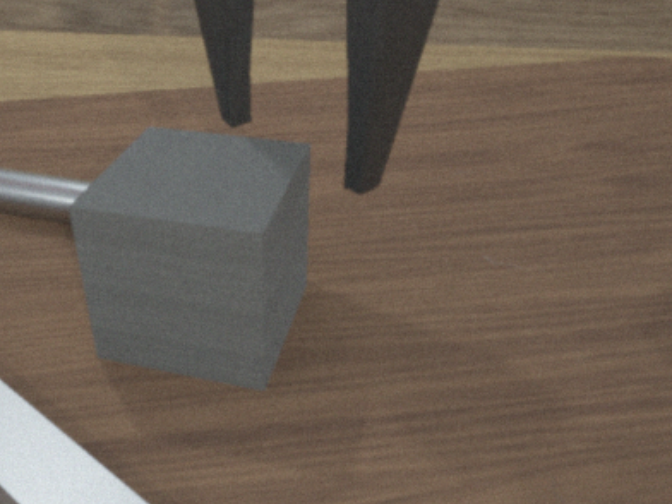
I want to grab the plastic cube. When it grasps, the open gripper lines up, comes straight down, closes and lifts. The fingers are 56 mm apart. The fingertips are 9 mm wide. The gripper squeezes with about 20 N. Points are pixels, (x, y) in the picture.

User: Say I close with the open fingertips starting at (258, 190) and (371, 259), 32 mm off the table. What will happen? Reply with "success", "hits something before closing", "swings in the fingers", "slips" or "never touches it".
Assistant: slips
